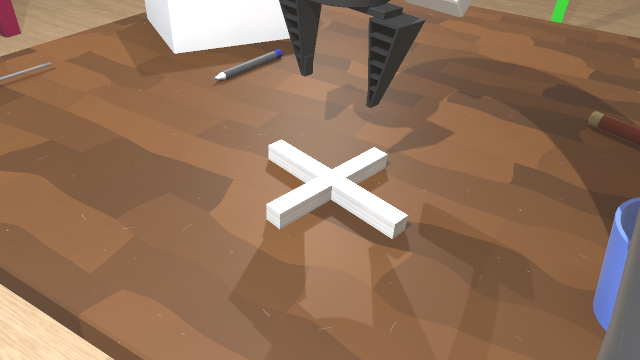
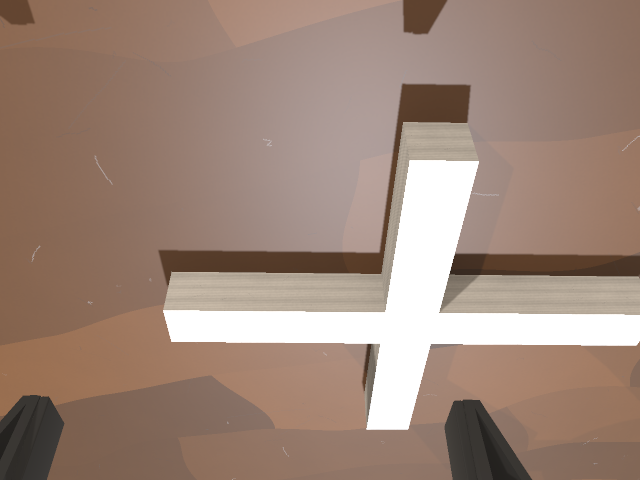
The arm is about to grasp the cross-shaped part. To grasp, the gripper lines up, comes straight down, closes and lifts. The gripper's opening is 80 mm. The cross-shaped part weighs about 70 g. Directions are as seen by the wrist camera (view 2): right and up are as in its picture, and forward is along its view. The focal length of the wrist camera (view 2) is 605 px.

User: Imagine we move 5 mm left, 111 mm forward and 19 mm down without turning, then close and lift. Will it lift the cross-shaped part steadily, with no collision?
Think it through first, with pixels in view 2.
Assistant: Open fingertips: (168, 377) and (374, 379)
Their height above the table: 8 mm
Way in: a finger hits the cross-shaped part at (380, 390).
Answer: No
